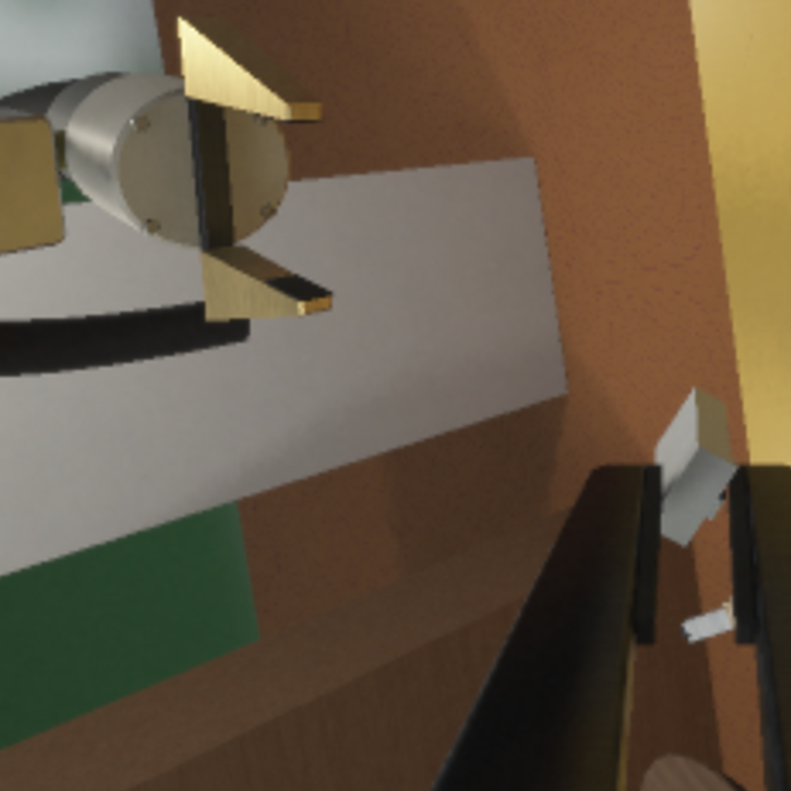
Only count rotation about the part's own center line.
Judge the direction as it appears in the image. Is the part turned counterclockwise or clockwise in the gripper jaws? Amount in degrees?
clockwise, 31°
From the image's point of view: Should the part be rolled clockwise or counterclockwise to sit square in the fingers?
counterclockwise
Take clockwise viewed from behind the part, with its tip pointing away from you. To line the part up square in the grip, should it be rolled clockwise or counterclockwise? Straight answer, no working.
counterclockwise
